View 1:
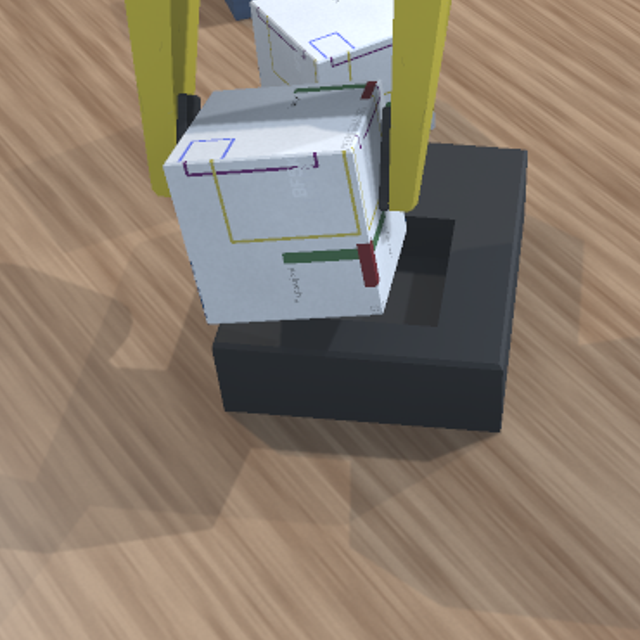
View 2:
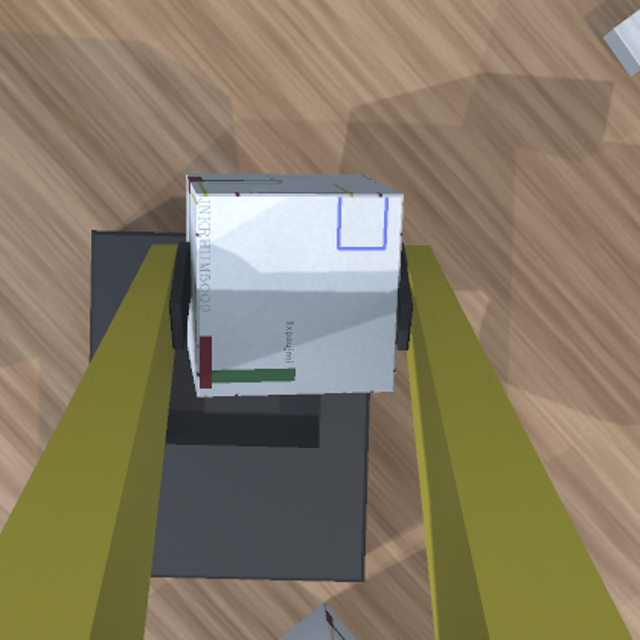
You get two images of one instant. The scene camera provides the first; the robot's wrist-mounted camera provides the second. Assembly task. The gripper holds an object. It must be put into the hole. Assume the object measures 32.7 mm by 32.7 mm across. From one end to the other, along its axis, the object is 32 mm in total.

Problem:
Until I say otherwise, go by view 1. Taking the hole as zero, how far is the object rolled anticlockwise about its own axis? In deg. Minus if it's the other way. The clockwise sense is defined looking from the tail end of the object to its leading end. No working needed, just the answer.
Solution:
1
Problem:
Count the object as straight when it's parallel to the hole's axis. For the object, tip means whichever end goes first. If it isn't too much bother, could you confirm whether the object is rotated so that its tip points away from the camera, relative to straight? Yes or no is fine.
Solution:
No
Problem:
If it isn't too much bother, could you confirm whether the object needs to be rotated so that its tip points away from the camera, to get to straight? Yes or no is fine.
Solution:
Yes
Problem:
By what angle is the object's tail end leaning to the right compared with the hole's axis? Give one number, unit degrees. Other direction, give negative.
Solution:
-6
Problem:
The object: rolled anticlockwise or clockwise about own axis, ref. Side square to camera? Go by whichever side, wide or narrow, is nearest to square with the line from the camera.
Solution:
clockwise
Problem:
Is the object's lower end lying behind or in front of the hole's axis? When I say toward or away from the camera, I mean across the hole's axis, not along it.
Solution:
in front
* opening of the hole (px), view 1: (367, 264)
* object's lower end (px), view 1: (312, 275)
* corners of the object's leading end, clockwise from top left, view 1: (251, 241), (404, 231), (381, 314), (210, 324)
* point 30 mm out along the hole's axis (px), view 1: (359, 150)
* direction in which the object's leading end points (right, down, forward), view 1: [0.10, 0.82, 0.56]
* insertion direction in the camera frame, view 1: [-0.05, 0.68, 0.73]
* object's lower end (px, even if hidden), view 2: (273, 260)
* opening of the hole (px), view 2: (239, 364)
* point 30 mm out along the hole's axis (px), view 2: (231, 375)
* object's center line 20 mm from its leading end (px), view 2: (288, 281)
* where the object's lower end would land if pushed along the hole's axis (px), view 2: (274, 263)
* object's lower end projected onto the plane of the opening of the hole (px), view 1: (318, 331)
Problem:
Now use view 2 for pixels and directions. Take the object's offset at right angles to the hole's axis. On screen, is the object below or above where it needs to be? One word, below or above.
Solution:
above
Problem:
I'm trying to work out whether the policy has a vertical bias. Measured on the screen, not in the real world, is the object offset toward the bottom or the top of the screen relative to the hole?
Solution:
Top
